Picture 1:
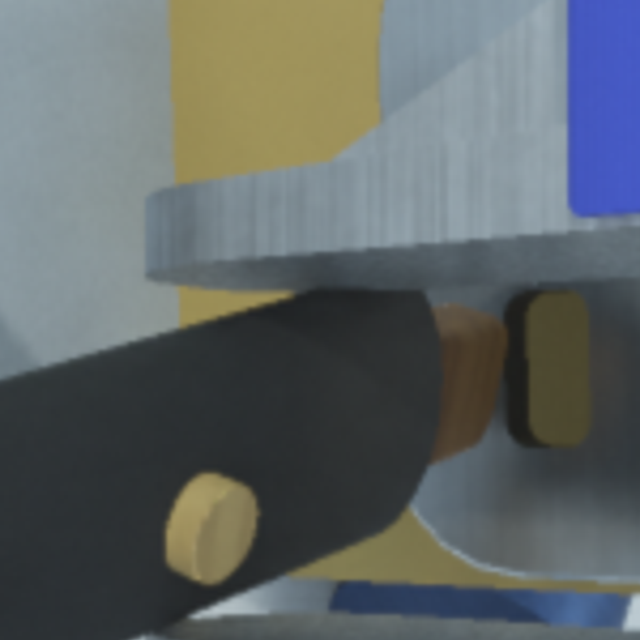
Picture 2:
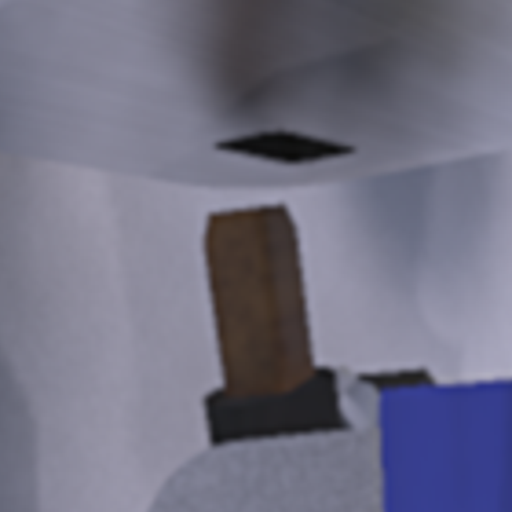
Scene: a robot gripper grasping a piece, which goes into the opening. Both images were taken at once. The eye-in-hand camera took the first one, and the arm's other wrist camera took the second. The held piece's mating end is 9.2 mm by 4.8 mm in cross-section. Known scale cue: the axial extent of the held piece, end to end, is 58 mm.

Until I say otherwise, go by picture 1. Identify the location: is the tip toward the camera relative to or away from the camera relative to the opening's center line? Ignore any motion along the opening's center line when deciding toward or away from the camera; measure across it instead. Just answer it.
away
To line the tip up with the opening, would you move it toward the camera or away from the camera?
toward
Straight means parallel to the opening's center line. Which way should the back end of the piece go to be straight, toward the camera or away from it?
Toward the camera, by 2°.
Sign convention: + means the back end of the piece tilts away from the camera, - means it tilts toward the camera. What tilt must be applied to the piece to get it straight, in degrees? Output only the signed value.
-2
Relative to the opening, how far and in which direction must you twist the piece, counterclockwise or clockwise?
Twist it 19° counterclockwise.
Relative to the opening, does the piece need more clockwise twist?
No.
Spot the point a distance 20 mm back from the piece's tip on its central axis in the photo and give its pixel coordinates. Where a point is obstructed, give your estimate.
(301, 433)
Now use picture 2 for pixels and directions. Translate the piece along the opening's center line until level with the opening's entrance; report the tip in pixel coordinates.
(244, 157)
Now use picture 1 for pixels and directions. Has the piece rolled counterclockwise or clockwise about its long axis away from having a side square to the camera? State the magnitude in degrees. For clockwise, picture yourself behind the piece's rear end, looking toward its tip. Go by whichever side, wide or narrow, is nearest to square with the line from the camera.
35° clockwise
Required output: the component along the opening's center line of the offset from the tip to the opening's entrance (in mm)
3.4
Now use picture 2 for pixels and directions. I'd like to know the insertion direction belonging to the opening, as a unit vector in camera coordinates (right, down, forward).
[-0.07, -0.99, -0.13]
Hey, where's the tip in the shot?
(247, 207)
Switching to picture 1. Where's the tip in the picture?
(474, 370)
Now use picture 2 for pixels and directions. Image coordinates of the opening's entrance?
(286, 148)
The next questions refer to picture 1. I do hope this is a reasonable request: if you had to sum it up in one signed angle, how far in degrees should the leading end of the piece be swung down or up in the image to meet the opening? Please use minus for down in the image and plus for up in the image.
-9°
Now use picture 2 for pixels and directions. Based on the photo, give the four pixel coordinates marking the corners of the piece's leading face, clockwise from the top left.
(204, 213), (260, 205), (288, 202), (236, 210)
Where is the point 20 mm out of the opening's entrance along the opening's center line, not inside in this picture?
(307, 447)
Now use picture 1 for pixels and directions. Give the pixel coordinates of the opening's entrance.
(546, 369)
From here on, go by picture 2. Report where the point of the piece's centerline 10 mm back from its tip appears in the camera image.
(267, 352)
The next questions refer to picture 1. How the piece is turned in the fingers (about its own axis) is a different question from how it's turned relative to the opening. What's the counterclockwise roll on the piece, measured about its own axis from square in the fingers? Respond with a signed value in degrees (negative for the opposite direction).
-20
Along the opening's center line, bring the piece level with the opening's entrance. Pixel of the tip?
(497, 370)
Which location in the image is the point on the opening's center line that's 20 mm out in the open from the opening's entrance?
(393, 374)
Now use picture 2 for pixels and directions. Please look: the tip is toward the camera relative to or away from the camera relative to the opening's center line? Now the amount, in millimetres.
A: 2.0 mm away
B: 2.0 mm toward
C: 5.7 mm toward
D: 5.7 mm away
A
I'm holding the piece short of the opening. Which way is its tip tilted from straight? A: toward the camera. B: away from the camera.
A
